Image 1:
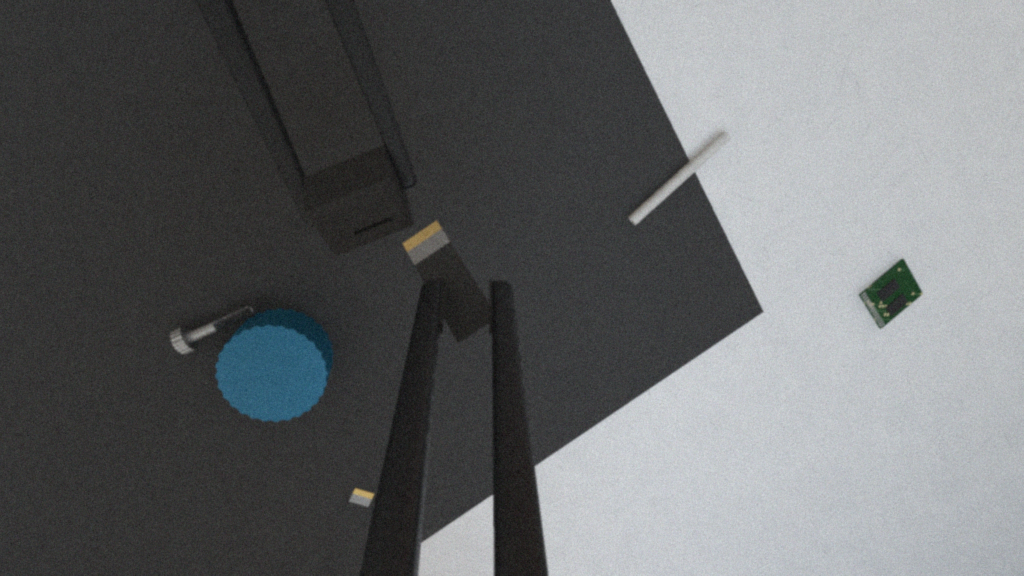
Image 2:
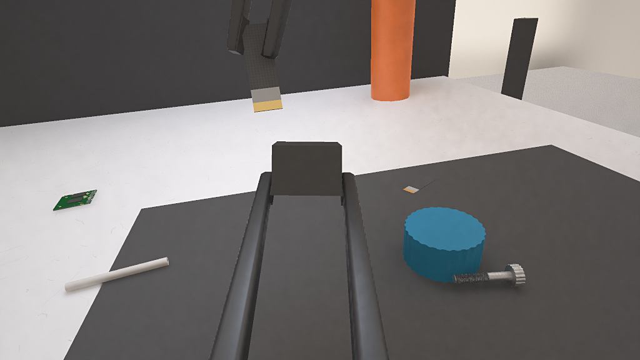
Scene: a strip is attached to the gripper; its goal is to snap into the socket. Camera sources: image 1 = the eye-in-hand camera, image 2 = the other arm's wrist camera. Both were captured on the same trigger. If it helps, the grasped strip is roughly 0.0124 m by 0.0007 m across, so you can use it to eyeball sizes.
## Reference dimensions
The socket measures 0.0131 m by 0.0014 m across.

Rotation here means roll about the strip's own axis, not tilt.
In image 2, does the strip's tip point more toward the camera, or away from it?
toward
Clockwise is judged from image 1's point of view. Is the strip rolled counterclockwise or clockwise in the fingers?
counterclockwise
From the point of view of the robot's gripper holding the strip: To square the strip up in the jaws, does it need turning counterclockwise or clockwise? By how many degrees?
23° clockwise
